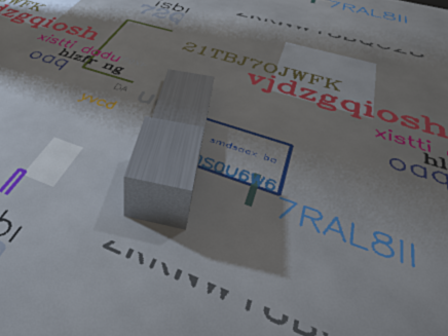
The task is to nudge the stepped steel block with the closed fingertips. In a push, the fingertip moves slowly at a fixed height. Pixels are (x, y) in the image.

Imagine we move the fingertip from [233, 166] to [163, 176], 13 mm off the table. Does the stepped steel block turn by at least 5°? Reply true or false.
true
